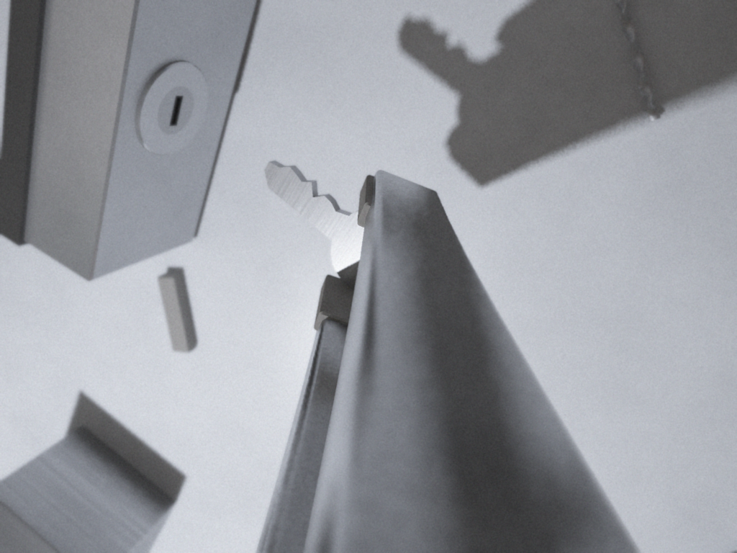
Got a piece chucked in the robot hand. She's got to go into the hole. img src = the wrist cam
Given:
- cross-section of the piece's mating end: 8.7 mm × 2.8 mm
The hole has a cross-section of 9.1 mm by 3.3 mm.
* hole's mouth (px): x=176, y=111
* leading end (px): x=269, y=165
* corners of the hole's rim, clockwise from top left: x=175, y=95, x=183, y=95, x=176, y=125, x=169, y=126
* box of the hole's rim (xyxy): [169, 95, 183, 126]
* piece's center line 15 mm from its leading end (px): x=316, y=203
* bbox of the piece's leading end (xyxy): [264, 160, 274, 170]
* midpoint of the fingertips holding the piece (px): x=377, y=247
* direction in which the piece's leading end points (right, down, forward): [-0.77, -0.64, 0.08]
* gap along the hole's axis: 42.2 mm
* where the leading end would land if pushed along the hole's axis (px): x=133, y=91
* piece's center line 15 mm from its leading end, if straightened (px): x=321, y=193
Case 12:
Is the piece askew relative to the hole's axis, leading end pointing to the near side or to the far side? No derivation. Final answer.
near side
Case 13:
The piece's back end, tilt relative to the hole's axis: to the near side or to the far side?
far side
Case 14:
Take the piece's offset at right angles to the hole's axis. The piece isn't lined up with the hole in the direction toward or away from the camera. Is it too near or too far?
Too near
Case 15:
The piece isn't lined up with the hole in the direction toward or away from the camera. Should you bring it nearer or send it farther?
Farther
